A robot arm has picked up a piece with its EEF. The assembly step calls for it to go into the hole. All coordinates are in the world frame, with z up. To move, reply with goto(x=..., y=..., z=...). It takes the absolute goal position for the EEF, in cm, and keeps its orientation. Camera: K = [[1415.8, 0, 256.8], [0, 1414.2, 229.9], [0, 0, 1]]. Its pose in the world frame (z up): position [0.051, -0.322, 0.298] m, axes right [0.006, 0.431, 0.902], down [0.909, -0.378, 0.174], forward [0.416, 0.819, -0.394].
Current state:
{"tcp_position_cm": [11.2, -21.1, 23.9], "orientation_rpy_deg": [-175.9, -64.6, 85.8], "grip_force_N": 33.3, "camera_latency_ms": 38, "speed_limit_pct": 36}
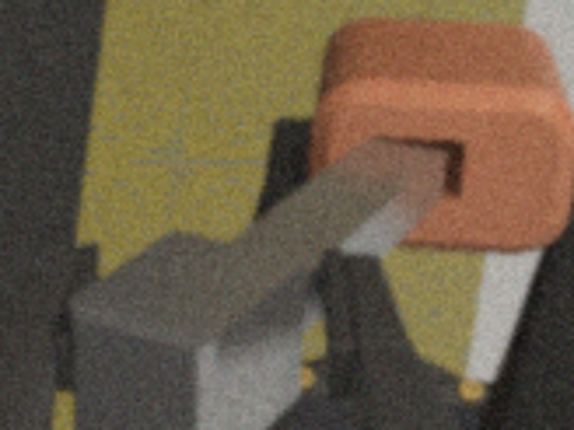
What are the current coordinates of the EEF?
[11.2, -21.1, 23.9]
